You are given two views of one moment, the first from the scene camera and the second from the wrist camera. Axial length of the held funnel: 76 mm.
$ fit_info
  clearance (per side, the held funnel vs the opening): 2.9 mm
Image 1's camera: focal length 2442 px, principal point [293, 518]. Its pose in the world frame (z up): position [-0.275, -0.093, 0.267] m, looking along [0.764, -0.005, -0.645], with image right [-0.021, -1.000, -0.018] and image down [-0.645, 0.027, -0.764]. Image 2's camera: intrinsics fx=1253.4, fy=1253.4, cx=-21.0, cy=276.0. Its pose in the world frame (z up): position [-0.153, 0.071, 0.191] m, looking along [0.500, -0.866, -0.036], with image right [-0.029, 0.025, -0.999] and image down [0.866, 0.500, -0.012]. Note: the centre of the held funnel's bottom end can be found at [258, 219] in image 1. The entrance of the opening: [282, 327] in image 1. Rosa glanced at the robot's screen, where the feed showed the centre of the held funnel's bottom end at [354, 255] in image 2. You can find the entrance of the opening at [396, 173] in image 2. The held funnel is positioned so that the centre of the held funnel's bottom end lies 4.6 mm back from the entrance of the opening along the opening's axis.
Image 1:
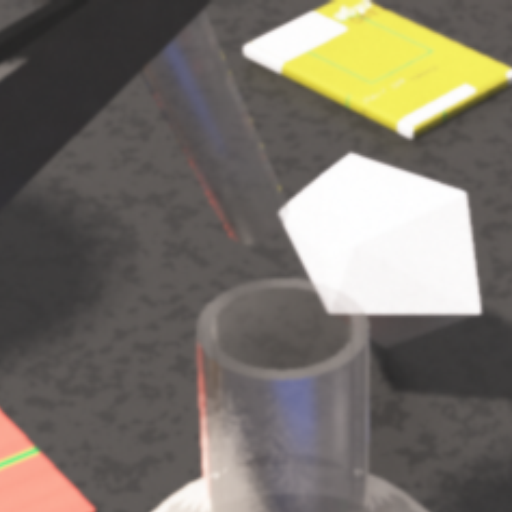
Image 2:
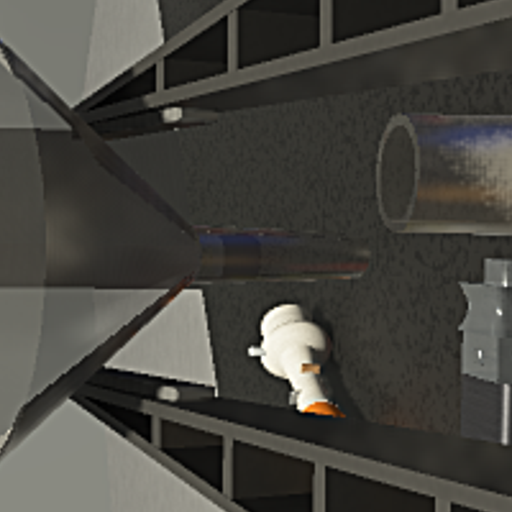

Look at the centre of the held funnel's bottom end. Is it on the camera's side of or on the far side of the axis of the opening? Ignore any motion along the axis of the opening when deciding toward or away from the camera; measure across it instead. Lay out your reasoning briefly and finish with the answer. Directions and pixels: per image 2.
Image 2: tip at [354, 255], opening at [396, 173]
Image 1: tip at [258, 219], opening at [282, 327]
Let g be the gap along the axis, d the offset away from image 2's camera, and s the offset downward in image 2
s ≈ 12.2 mm
In image 2 it looks 5.5 mm out along the axis: 0.94 g + 0.35 d - 0.01 s = 5.5
In image 1 it looks -2.2 mm across the axis (right is positive): 0.89 d - 0.46 s = -2.2
Solving: g = 4.6 mm, d = 3.8 mm
Final answer: far side

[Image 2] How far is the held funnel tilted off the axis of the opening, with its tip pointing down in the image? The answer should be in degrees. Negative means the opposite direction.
0

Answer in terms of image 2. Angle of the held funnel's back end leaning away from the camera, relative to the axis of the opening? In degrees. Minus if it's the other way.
-21
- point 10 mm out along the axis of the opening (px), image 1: [280, 243]
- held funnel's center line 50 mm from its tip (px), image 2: [53, 253]
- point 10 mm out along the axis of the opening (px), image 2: [328, 172]
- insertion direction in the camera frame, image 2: [1.00, 0.01, 0.04]
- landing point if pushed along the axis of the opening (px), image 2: [384, 256]
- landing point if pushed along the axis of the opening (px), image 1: [259, 257]
